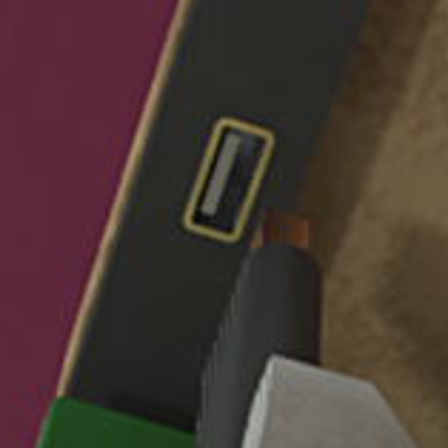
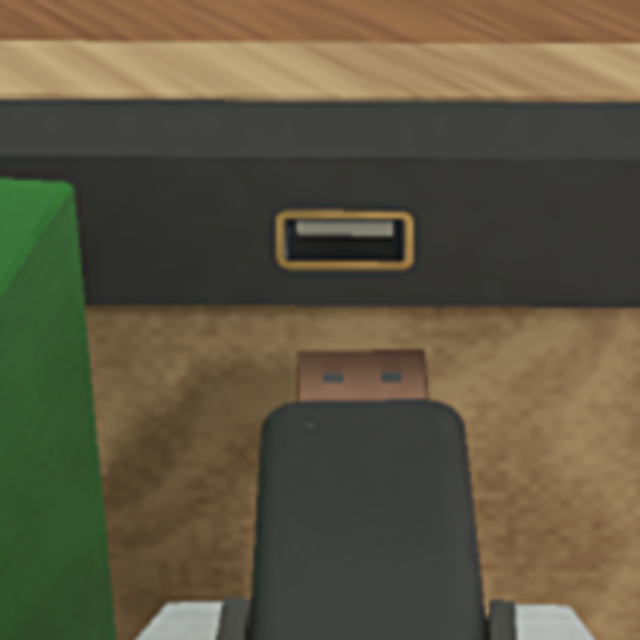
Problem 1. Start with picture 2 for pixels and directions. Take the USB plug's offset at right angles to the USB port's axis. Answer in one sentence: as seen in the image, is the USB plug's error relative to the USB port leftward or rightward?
Its error is rightward.
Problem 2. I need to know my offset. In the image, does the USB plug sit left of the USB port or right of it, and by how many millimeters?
Right of it, 3 mm
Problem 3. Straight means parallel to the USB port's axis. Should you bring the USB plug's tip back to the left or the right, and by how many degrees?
The right, 2°
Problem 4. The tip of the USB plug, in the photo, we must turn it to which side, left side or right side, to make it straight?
right
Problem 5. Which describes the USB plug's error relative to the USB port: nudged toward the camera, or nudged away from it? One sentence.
It's nudged away from the camera.
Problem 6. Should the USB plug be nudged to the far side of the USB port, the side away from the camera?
No
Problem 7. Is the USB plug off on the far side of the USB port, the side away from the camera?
Yes
